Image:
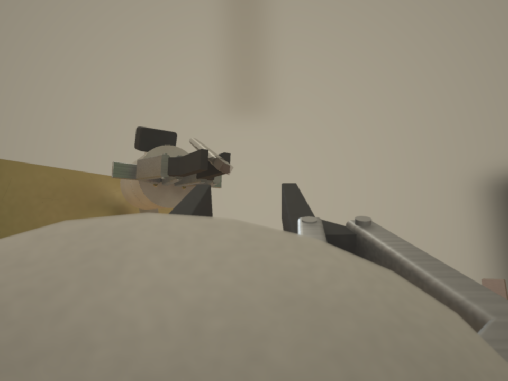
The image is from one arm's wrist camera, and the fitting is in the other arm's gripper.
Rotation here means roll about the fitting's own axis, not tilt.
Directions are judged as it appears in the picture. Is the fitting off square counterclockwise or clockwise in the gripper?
Clockwise
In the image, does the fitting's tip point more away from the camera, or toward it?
Toward
